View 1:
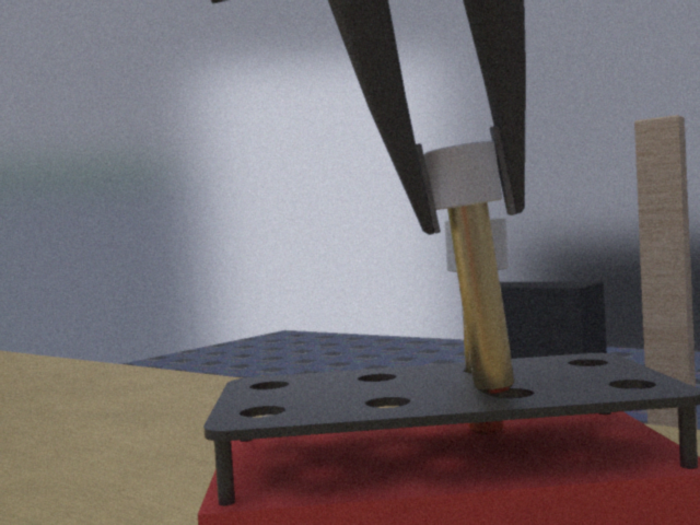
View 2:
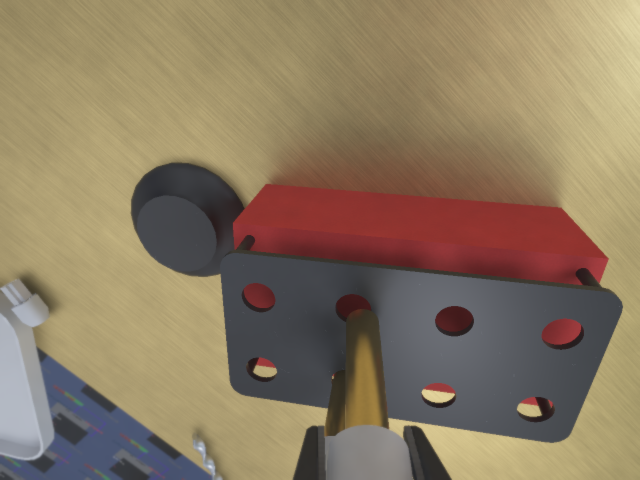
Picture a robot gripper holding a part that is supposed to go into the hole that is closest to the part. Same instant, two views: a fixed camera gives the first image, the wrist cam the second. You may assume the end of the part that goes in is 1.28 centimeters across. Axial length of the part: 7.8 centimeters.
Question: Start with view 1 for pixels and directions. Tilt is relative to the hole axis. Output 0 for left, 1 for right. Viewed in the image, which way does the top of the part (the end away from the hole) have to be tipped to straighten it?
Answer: 1
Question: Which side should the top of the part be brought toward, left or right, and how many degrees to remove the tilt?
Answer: Right, 5°
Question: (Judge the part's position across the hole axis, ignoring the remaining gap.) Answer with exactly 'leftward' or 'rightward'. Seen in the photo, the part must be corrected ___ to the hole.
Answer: rightward
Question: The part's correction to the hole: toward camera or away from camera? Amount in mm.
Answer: Toward camera, 3 mm.
